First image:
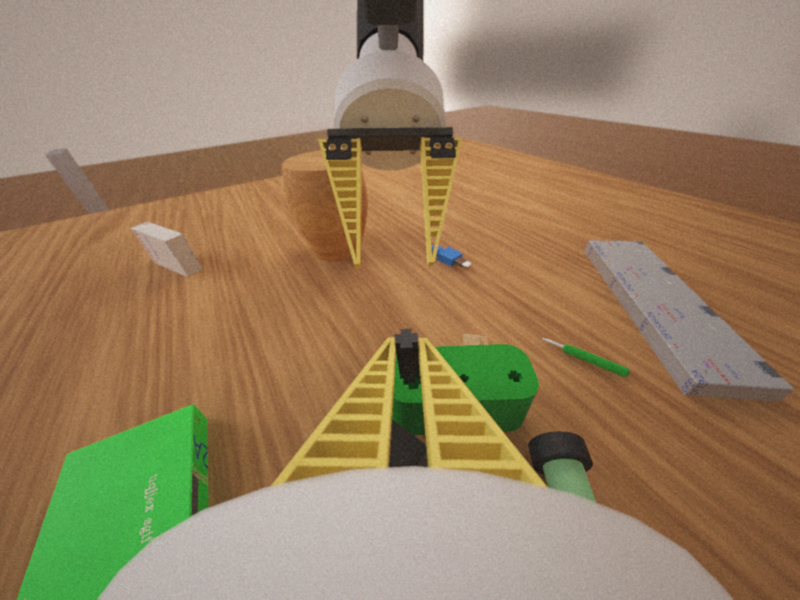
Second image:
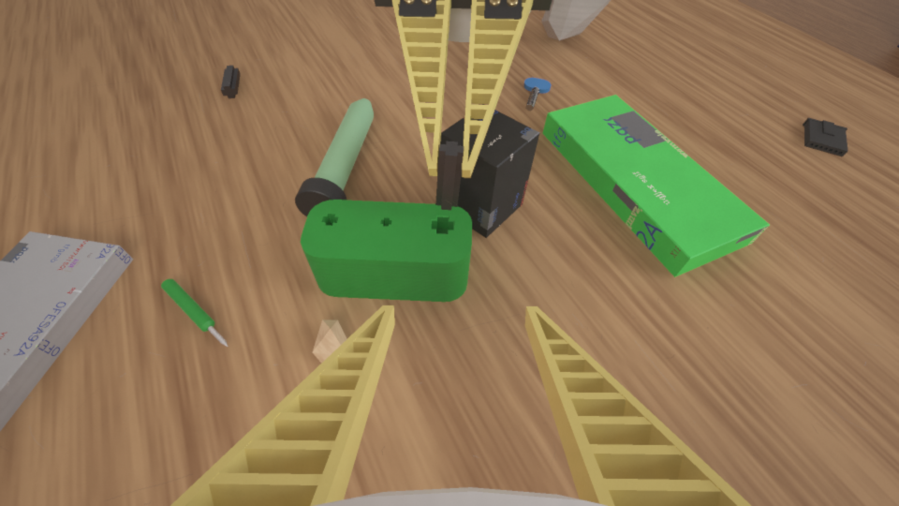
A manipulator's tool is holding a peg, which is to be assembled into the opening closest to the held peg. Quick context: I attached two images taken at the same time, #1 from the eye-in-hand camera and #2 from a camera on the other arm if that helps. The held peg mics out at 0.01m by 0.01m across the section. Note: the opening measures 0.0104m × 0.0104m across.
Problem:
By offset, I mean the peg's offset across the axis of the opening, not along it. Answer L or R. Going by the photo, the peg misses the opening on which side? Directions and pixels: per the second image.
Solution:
R
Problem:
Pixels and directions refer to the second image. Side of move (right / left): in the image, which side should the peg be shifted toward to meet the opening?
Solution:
Left
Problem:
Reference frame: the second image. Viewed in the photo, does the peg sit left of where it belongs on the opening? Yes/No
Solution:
No
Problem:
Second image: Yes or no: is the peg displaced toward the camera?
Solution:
No
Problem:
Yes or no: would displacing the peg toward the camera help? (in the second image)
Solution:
Yes
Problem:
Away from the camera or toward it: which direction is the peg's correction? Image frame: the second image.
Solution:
Toward the camera.
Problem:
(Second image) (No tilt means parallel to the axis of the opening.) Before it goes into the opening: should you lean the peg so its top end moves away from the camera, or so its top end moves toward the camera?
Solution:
toward
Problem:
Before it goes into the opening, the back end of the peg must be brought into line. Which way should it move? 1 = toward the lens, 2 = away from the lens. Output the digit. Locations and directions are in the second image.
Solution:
1
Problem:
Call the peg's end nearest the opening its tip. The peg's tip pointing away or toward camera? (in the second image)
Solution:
toward
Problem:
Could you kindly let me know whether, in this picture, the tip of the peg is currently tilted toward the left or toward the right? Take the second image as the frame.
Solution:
The tip is tilted toward the left.
